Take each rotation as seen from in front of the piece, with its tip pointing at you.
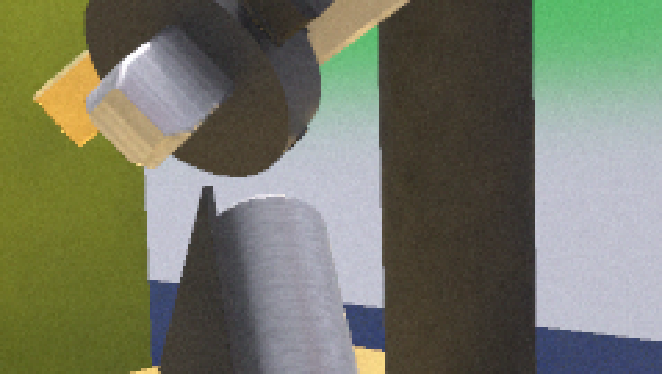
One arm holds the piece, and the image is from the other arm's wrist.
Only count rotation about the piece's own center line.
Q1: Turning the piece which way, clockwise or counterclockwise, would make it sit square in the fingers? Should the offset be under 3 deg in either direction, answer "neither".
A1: clockwise

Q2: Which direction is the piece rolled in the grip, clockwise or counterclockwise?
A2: counterclockwise
